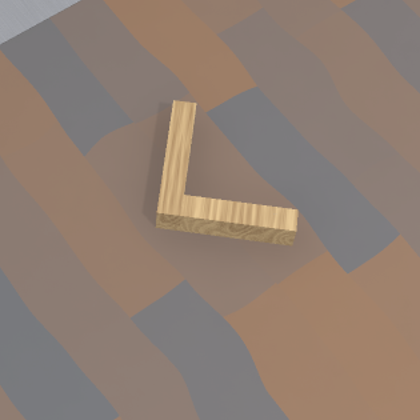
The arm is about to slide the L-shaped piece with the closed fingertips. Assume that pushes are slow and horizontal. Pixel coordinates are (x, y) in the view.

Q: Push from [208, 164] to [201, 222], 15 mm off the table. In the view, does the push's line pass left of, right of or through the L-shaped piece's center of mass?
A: Through it

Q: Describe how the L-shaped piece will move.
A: It slides along with almost no turn.
